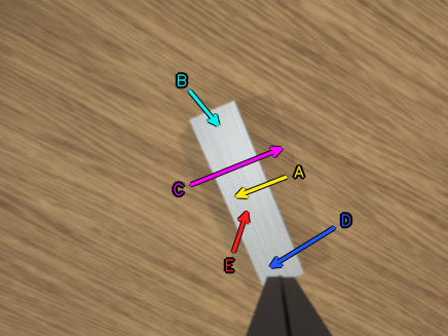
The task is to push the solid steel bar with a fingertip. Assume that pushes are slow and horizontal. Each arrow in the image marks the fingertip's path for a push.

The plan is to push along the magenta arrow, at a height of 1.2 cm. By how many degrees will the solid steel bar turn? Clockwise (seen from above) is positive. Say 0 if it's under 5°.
44
